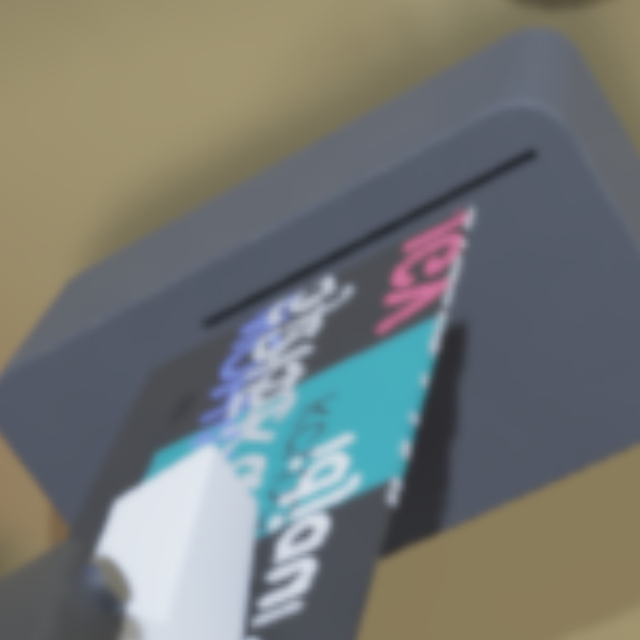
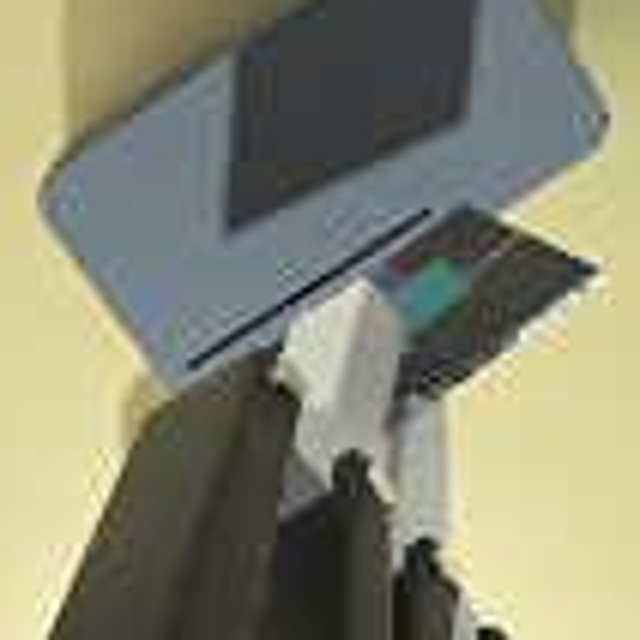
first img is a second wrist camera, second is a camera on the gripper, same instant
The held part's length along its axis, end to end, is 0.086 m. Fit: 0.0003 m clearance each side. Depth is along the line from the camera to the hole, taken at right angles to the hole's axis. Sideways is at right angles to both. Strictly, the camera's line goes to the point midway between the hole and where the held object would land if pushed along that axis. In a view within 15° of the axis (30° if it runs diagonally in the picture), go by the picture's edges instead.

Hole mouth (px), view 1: (363, 243)
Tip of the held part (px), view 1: (304, 294)
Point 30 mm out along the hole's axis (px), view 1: (327, 336)
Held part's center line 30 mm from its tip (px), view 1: (250, 427)
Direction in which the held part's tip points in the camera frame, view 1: [0.19, -0.53, 0.82]
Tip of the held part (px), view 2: (343, 294)
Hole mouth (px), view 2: (306, 290)
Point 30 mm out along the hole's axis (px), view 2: (313, 344)
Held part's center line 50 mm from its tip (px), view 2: (380, 349)
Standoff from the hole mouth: 11.9 mm
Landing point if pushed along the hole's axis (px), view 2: (339, 275)
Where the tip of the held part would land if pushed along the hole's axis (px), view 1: (319, 259)
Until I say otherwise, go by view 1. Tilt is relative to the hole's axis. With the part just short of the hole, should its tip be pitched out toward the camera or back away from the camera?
Back away from the camera
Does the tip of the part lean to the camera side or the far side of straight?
It leans to the camera side, by 9°.
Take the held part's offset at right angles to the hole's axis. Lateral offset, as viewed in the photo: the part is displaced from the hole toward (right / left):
Left
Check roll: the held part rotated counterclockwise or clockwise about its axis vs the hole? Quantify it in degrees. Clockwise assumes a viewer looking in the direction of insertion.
Counterclockwise, 2 degrees
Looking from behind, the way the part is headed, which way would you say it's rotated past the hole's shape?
Counterclockwise.
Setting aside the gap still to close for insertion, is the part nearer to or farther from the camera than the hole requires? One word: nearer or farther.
farther
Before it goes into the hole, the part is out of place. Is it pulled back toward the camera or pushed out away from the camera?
Pushed out
